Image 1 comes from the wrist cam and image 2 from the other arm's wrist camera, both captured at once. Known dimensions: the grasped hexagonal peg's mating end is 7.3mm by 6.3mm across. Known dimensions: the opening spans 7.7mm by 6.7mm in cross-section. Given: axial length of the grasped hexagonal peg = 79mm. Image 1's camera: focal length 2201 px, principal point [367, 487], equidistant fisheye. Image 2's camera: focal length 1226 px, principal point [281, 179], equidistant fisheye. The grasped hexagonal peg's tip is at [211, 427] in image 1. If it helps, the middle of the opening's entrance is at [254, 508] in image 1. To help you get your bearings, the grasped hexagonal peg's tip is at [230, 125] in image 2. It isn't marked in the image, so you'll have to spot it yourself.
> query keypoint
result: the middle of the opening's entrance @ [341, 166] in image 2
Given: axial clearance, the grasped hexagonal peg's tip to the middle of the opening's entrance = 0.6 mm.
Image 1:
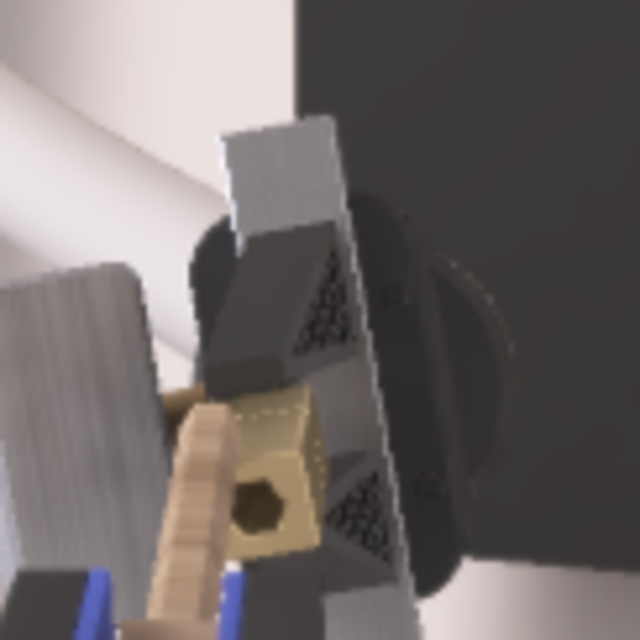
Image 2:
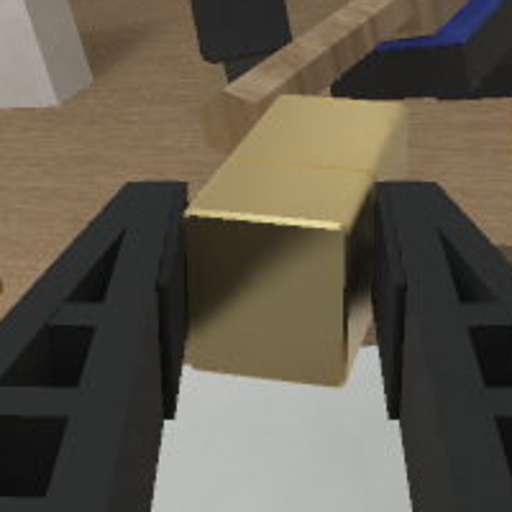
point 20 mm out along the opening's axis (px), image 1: [241, 567]
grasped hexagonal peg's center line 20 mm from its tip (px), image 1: [199, 502]
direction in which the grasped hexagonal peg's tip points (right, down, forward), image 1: [0.00, -0.44, 0.90]
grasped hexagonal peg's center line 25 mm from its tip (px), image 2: [316, 59]
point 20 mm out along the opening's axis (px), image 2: [376, 103]
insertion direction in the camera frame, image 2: [-0.24, 0.36, -0.90]
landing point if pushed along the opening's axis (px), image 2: [228, 127]
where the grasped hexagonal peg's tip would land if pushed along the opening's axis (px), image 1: [211, 426]

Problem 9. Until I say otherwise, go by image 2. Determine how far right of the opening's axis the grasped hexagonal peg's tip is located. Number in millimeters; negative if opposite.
-11.1

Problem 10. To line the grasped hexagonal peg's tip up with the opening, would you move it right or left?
right

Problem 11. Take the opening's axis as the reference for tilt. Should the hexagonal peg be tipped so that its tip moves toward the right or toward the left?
Its tip should move toward the right.

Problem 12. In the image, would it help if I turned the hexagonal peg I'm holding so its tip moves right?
Yes

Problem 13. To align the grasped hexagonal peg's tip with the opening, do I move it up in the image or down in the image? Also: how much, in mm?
3.0 mm down

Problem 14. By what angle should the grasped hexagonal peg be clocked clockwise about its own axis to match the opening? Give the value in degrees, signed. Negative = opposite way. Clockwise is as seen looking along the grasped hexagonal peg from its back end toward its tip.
-14

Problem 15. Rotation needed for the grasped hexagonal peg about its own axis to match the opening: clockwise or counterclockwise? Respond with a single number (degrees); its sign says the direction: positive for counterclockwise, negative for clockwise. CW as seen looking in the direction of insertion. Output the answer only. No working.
14
